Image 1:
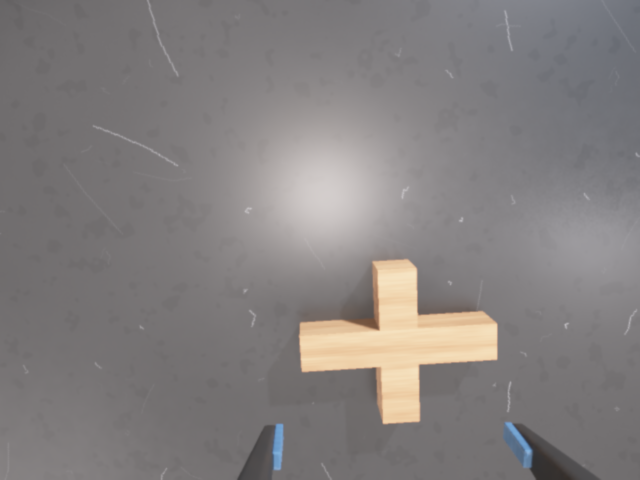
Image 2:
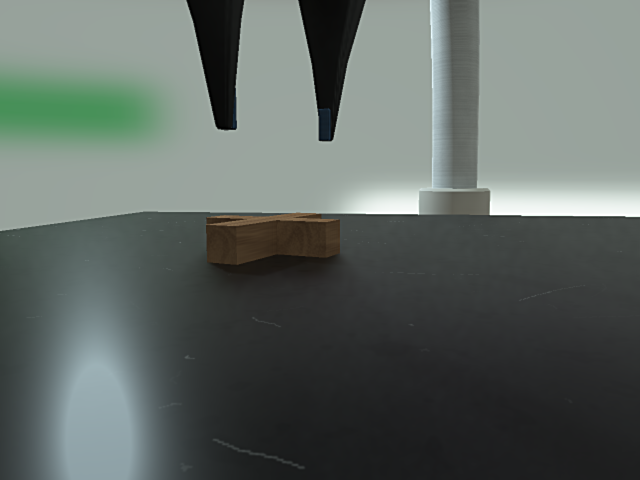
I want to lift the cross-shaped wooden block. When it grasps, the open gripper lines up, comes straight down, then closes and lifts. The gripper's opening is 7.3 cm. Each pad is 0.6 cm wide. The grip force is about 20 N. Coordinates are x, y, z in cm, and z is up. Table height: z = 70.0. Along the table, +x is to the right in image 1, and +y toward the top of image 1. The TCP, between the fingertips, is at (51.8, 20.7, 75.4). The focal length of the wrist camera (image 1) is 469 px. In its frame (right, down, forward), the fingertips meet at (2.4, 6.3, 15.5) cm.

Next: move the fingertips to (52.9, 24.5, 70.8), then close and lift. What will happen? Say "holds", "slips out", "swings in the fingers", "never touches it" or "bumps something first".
holds

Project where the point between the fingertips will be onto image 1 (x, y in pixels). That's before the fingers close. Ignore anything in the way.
(403, 283)
